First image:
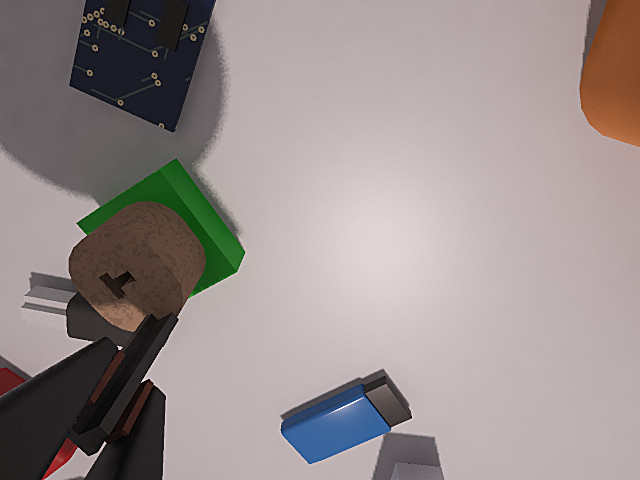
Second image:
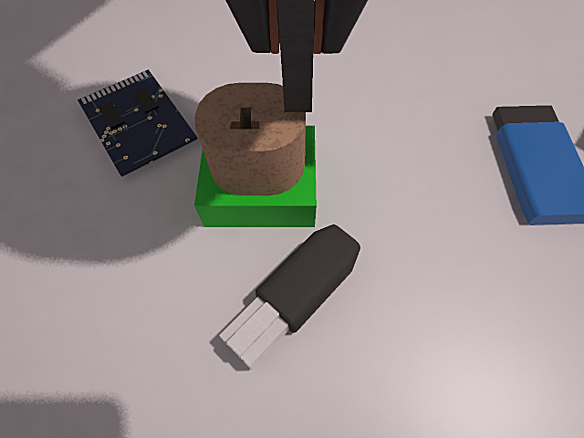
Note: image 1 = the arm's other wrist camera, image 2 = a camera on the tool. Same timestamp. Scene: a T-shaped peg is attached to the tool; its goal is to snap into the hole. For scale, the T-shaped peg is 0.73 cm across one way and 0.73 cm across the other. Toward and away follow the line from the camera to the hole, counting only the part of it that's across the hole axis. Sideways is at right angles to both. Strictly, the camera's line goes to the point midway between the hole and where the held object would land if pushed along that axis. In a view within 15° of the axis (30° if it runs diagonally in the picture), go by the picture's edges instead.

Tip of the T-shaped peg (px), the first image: (164, 321)
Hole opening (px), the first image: (120, 282)
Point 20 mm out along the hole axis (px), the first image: (77, 329)
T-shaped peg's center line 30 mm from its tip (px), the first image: (106, 410)
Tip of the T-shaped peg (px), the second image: (298, 101)
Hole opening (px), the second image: (245, 117)
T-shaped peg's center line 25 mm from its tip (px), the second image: (296, 15)
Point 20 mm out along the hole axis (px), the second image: (234, 54)
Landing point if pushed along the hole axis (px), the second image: (298, 107)
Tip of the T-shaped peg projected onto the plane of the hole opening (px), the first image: (167, 317)
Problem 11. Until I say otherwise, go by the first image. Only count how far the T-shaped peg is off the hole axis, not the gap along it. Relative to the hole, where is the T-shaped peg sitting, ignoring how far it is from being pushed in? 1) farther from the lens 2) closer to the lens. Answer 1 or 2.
1
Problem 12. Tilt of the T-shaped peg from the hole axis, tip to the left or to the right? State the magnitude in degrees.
Right, 1 deg
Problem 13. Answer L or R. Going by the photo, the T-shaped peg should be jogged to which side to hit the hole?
L
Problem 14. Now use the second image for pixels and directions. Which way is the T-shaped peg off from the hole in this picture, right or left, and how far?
Right, 14.5 mm
